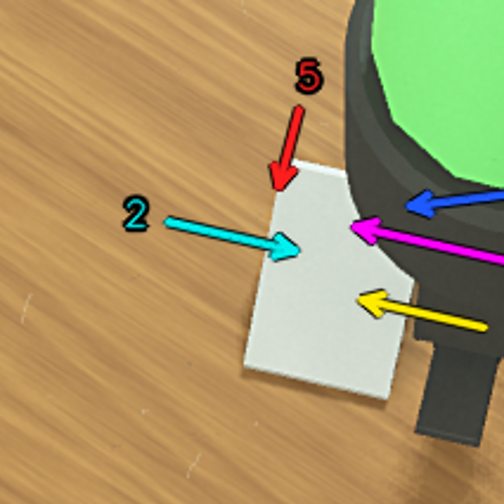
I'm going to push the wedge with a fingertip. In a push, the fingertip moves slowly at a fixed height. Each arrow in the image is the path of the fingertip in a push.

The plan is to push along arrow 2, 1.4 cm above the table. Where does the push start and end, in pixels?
From [168, 222] to [294, 250]

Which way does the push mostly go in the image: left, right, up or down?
right

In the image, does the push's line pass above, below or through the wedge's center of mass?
Through it

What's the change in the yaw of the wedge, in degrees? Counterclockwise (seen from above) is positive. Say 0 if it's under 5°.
0
